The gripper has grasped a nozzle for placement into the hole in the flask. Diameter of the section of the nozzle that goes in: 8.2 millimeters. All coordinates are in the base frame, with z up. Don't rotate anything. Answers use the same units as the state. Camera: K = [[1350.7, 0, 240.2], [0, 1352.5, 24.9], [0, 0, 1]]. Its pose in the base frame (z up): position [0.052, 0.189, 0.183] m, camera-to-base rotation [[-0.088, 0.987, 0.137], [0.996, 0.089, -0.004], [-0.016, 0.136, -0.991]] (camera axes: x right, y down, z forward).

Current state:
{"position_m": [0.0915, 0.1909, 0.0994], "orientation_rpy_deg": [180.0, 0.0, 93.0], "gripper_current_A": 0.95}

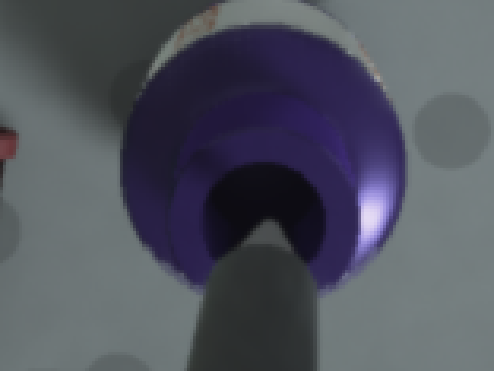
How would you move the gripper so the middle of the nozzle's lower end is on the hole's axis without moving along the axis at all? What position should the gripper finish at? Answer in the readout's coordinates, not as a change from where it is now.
[0.0925, 0.1904, 0.0994]

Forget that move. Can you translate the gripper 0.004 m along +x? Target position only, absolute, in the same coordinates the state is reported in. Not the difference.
[0.0955, 0.1909, 0.0994]
